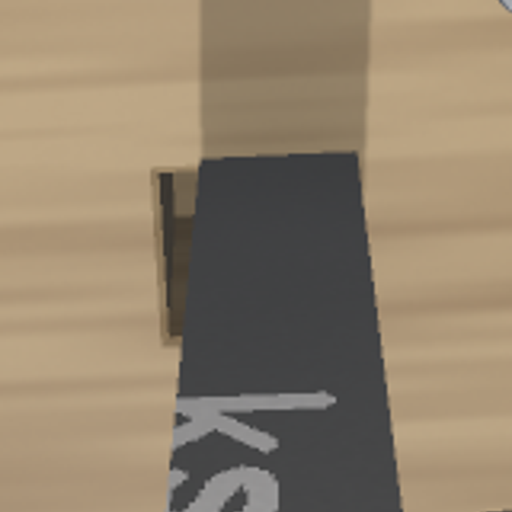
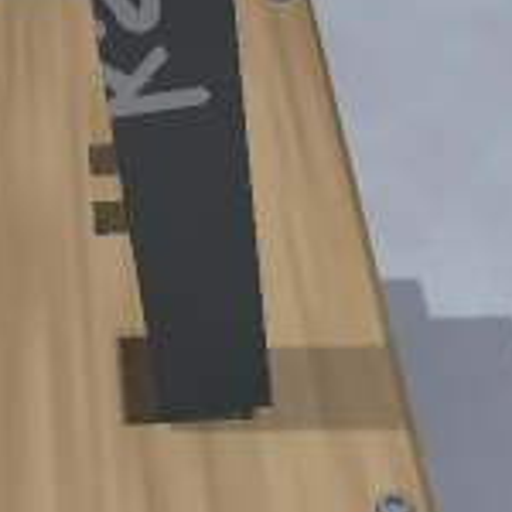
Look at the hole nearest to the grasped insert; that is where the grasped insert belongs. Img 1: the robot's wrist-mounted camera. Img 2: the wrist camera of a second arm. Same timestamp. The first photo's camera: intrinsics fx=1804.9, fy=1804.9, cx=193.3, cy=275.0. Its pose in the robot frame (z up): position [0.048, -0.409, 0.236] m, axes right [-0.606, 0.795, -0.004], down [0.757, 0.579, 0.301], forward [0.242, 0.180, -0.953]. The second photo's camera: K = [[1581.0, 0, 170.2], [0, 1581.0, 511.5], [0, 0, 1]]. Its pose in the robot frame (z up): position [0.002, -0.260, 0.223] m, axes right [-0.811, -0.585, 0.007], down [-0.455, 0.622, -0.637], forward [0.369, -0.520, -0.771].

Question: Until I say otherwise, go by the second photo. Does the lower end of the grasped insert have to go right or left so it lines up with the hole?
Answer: Left

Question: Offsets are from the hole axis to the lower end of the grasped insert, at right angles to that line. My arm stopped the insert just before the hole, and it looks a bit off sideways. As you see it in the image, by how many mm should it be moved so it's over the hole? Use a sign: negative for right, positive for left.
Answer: +3.4 mm

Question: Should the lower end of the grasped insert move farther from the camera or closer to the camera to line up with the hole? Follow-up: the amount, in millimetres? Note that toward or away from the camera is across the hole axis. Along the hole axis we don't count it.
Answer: 2.6 mm farther

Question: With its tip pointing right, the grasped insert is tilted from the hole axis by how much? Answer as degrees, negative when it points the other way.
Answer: 7

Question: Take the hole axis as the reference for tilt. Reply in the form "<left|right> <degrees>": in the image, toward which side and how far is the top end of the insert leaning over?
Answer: left 7

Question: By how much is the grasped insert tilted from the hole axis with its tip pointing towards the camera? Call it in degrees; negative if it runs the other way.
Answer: 2

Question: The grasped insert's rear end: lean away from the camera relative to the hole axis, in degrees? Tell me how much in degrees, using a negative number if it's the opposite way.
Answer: 2
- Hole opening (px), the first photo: [250, 254]
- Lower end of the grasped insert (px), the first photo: [281, 227]
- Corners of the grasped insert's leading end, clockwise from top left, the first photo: [199, 158], [357, 151], [361, 293], [209, 300]
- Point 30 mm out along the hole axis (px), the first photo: [260, 370]
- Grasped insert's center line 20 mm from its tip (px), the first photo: [283, 325]
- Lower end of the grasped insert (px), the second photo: [210, 375]
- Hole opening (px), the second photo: [184, 373]
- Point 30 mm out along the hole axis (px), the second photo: [188, 186]
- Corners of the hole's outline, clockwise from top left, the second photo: [119, 333], [238, 327], [252, 414], [126, 421]
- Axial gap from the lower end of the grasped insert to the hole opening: 2.3 mm
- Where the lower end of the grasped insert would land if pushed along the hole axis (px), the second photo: [210, 388]
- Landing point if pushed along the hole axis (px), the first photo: [280, 220]

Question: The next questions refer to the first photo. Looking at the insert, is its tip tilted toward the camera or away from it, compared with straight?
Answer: toward
